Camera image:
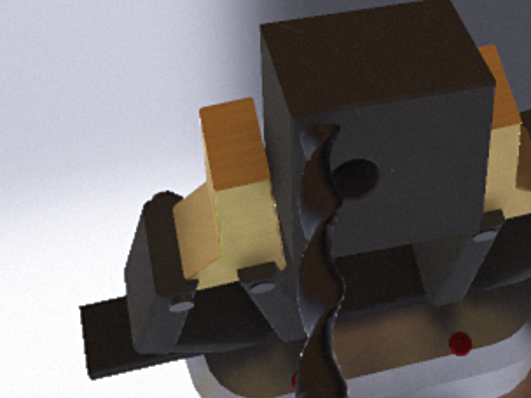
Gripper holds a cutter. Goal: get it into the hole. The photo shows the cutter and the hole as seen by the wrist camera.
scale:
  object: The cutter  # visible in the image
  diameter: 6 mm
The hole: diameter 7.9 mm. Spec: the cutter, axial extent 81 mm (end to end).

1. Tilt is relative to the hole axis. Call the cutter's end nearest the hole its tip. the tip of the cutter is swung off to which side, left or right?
right
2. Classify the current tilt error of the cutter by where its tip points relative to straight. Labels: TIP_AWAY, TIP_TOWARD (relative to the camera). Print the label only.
TIP_AWAY
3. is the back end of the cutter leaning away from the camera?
no
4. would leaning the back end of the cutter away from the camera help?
yes
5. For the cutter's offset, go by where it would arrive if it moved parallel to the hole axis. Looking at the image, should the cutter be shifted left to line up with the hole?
No
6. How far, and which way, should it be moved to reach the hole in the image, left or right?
2.3 mm right
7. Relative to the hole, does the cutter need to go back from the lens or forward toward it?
Back from the lens, 13.4 mm.
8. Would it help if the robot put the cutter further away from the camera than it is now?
Yes
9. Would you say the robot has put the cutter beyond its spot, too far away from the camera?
No
